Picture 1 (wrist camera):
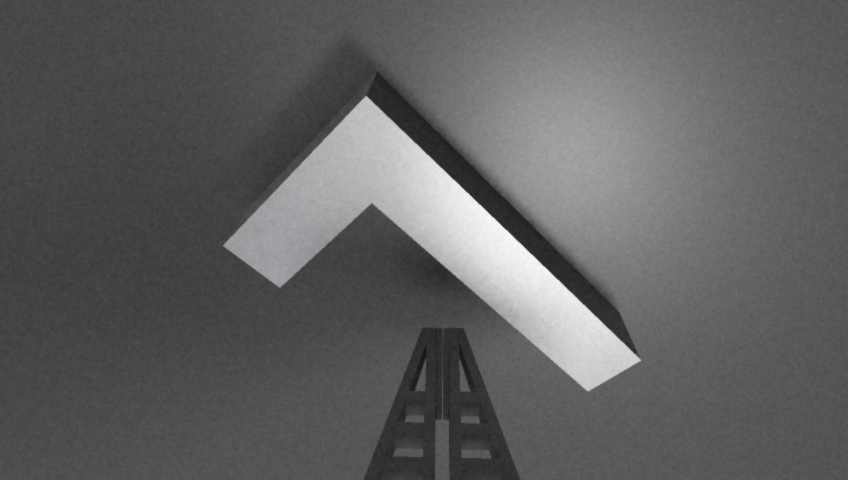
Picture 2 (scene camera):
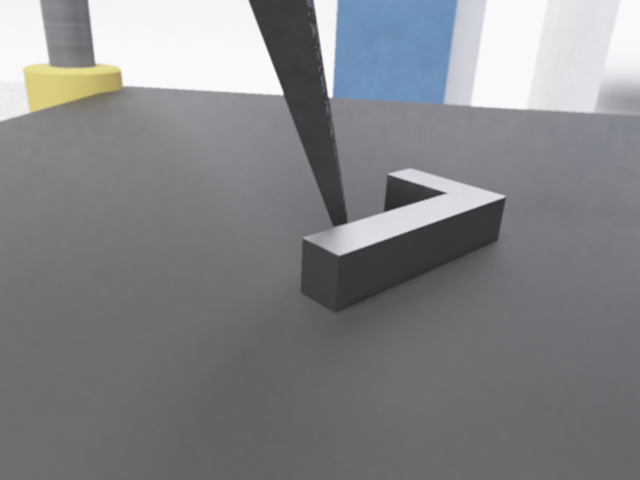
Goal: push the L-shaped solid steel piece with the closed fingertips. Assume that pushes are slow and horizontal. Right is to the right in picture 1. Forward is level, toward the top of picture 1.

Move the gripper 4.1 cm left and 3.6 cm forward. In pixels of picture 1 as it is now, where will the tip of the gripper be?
(259, 201)

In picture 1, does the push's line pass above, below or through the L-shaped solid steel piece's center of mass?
Below it

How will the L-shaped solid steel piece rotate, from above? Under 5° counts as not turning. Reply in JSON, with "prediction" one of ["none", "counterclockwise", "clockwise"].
{"prediction": "clockwise"}
